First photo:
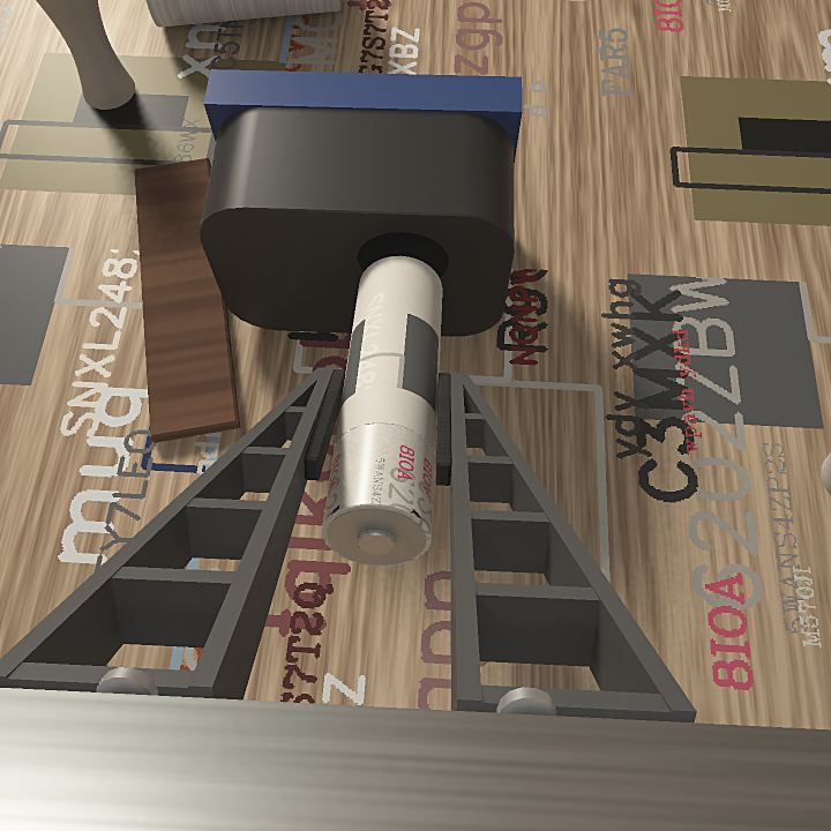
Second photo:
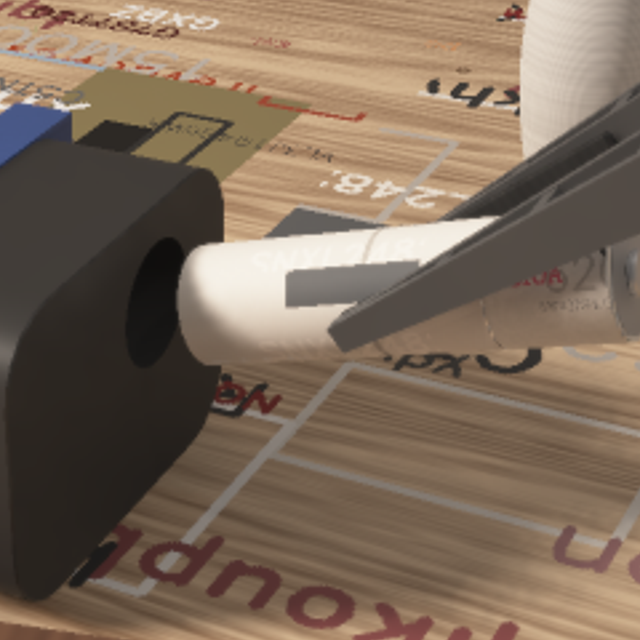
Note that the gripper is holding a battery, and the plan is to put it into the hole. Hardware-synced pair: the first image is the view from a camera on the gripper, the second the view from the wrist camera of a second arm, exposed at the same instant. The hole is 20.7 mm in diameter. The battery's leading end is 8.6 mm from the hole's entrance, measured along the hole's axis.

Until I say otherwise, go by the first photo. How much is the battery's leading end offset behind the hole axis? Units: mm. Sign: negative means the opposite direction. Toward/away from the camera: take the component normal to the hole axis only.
-2
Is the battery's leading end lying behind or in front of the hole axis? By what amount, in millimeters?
in front, 2 mm
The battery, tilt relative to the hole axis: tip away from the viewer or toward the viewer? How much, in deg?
away, 17°
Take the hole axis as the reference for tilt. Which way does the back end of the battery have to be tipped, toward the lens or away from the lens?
Away from the lens
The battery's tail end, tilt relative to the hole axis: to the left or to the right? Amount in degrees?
left, 1°
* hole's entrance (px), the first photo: (403, 260)
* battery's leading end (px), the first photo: (400, 288)
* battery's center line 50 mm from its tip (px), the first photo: (383, 467)
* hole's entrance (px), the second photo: (156, 303)
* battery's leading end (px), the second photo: (207, 305)
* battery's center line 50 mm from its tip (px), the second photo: (523, 281)
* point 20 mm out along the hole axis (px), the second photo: (276, 330)
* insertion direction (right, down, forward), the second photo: [-0.86, -0.24, 0.44]
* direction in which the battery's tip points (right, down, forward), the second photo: [-0.81, 0.02, 0.59]
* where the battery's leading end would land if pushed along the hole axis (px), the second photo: (156, 294)
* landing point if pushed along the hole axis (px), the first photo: (402, 256)
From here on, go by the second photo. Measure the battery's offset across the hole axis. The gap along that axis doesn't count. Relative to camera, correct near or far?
Far
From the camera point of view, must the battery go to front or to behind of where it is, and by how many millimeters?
To behind, 1 mm
